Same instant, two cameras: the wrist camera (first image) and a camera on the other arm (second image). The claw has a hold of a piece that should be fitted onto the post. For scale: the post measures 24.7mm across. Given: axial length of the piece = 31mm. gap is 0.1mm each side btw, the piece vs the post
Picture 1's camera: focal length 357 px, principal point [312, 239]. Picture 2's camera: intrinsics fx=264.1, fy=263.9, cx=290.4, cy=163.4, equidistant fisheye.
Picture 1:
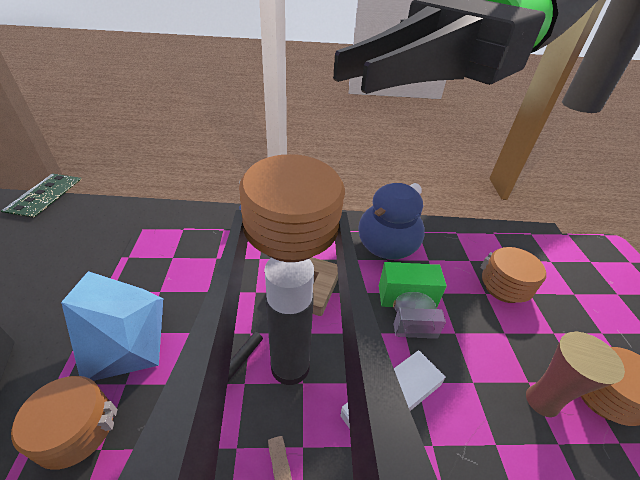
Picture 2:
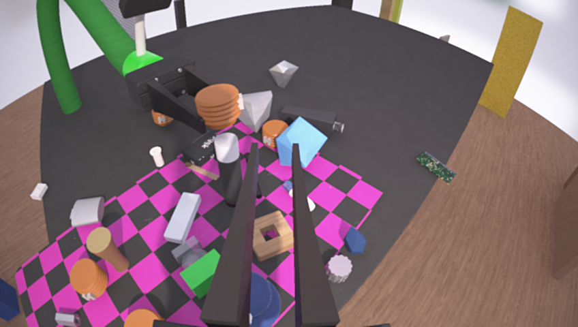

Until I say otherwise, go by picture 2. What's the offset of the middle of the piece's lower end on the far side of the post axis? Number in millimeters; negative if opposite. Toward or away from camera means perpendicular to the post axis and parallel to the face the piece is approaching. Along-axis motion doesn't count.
+1.4

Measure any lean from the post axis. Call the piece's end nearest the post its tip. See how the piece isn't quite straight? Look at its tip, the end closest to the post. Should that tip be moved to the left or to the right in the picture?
Left

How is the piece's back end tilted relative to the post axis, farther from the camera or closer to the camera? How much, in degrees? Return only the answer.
2° farther

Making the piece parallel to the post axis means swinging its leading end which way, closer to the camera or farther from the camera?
farther

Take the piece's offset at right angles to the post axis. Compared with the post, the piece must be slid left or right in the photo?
Right
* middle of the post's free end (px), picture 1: [289, 268]
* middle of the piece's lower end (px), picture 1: [290, 237]
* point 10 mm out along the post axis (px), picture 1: [289, 254]
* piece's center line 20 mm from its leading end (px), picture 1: [292, 203]
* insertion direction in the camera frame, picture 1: [-0.04, 0.74, 0.67]
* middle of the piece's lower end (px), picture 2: [221, 120]
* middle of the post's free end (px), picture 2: [225, 140]
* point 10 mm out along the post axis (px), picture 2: [224, 132]
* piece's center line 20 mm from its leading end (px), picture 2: [217, 103]
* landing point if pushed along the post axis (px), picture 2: [223, 139]
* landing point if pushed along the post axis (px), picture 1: [290, 272]
